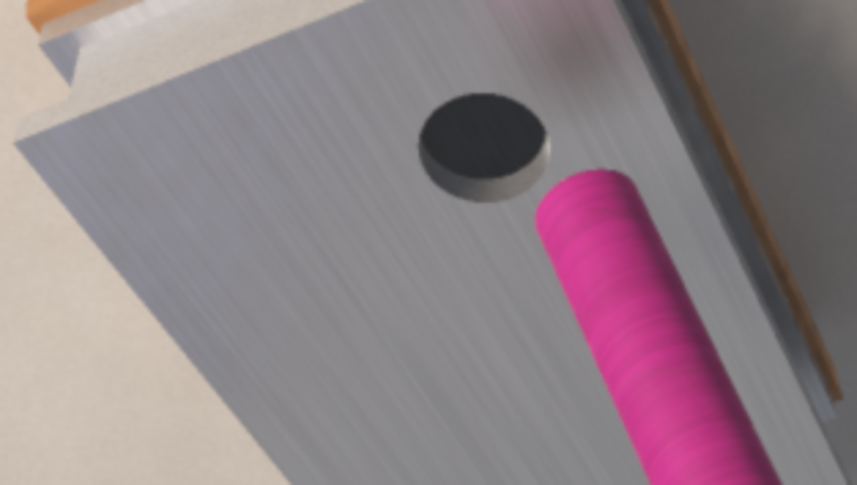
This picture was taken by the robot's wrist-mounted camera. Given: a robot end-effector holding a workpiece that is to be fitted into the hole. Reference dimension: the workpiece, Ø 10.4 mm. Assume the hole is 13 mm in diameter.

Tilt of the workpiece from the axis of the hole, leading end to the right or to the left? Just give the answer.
left

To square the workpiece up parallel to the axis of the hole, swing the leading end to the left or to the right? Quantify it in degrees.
15° right

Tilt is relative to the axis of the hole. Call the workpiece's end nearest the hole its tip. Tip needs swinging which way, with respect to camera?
Away from the camera.

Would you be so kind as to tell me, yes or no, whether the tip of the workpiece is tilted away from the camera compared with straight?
No

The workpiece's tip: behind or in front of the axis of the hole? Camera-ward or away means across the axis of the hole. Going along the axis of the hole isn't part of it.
in front

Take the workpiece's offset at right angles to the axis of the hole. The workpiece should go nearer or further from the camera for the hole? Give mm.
Further, 2.0 mm.
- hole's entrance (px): (484, 149)
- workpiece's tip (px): (584, 204)
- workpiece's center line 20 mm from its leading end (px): (658, 361)
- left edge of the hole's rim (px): (418, 152)
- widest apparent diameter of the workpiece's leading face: 94 px
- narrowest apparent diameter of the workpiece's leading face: 62 px
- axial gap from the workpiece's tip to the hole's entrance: 13.1 mm
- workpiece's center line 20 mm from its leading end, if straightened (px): (599, 338)
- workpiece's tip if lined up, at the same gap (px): (488, 227)
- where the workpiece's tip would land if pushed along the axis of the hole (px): (576, 127)
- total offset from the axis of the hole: 9.4 mm
